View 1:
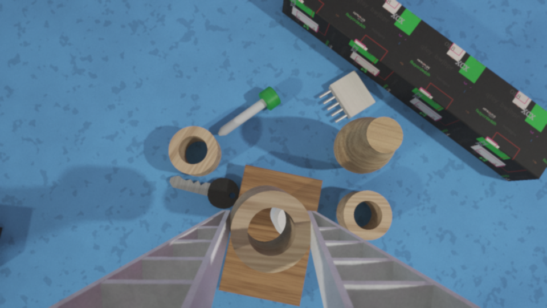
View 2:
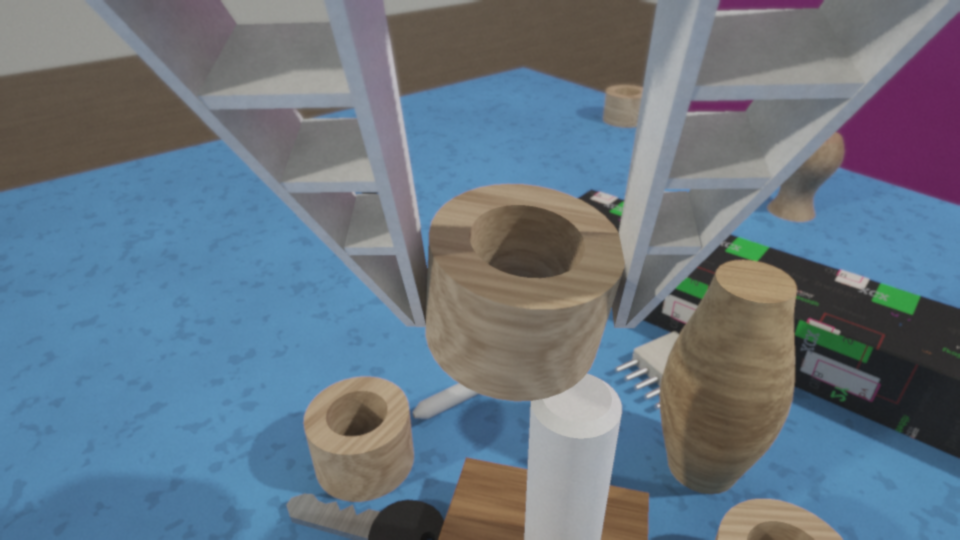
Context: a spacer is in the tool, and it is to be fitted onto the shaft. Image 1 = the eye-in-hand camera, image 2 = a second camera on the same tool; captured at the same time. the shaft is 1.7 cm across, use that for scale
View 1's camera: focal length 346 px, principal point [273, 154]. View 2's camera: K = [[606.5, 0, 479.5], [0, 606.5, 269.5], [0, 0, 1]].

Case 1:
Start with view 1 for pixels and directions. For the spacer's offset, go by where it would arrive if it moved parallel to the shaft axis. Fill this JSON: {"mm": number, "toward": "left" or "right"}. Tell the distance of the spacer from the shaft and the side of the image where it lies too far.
{"mm": 12.5, "toward": "left"}

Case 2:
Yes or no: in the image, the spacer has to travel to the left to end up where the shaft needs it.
No

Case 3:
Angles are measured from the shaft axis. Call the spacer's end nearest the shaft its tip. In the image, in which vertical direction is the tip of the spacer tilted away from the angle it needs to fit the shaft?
Up

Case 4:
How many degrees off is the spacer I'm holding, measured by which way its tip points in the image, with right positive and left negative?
-6°

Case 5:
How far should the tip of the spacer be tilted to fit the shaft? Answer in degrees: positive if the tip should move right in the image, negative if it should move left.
+6°

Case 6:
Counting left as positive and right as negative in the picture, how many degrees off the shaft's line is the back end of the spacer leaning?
-6°
